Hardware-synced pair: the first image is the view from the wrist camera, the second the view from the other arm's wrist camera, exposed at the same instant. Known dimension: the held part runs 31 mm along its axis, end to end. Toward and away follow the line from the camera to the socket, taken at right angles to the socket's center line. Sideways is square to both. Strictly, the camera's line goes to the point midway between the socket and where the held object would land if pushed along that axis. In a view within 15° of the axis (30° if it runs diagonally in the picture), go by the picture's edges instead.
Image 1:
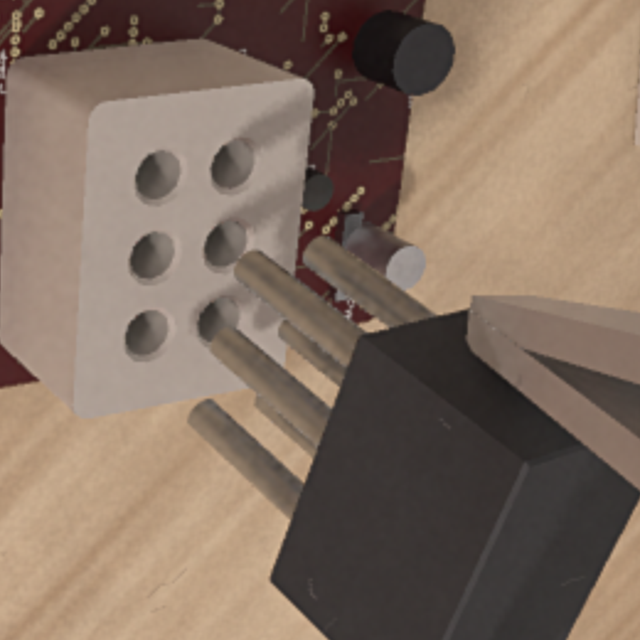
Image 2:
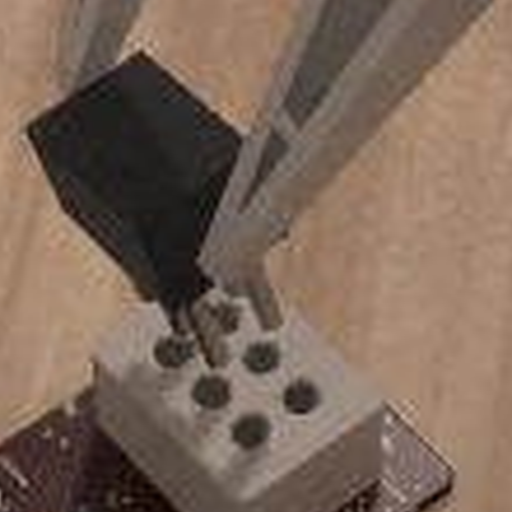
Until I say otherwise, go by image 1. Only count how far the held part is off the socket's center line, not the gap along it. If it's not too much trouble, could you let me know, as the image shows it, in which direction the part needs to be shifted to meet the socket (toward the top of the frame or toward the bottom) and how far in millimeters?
Toward the top of the frame, 2.9 mm

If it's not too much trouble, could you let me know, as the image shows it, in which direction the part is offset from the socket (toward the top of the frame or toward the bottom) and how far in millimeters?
Toward the bottom of the frame, 2.9 mm

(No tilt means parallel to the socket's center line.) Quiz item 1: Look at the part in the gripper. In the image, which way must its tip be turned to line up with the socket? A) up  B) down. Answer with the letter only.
B

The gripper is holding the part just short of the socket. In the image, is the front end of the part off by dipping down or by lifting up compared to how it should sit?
up

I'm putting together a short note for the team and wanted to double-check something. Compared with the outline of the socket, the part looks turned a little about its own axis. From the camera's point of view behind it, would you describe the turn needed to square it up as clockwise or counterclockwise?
Counterclockwise

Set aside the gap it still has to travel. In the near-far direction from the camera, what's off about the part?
It's too far from the camera.

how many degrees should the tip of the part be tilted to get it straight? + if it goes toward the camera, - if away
-14°

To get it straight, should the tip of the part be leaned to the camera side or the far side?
Lean it 14° to the far side.
